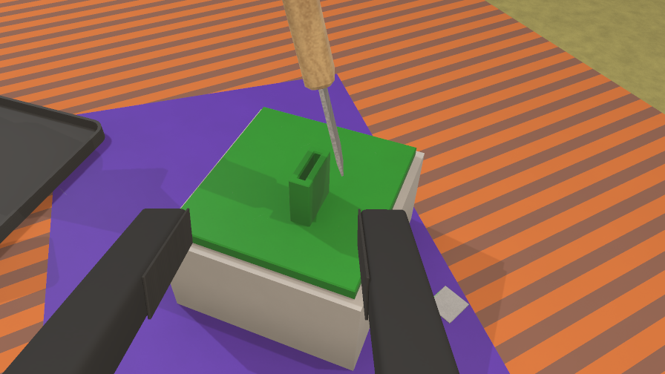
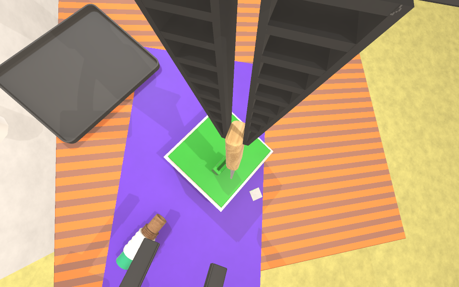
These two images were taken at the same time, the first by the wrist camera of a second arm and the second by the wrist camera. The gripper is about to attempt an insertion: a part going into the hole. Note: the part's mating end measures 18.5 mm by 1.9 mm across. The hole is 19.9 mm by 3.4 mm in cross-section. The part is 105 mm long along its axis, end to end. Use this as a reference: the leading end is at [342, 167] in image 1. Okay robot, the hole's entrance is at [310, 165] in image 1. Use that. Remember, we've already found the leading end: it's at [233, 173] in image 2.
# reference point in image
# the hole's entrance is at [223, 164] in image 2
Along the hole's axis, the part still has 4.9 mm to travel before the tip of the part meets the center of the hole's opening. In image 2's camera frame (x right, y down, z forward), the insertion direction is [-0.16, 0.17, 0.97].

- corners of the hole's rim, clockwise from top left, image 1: [314, 151], [320, 153], [305, 179], [298, 177]
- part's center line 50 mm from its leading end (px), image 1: [318, 68]
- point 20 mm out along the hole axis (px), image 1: [309, 133]
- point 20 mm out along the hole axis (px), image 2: [225, 163]
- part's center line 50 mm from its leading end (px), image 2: [234, 158]
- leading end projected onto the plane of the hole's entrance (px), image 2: [232, 173]
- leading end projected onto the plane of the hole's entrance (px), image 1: [341, 175]
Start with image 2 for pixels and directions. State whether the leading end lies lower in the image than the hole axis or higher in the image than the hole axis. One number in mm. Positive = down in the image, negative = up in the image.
11.8
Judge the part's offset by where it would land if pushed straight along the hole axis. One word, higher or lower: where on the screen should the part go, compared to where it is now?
higher
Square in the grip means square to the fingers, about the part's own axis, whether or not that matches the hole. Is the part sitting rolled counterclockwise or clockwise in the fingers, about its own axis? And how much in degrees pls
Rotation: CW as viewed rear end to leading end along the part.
0 degrees
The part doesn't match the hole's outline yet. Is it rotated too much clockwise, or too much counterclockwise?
It's rotated too much counterclockwise.
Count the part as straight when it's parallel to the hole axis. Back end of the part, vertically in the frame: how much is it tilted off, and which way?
16°, up
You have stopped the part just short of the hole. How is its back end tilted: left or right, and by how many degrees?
Left, 9°
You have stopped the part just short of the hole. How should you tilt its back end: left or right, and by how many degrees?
Right, 9°
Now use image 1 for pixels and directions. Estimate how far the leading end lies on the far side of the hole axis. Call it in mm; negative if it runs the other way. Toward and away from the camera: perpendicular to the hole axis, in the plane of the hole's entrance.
-6.4
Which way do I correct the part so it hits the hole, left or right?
left
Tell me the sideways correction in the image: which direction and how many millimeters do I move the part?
Left, 15.6 mm
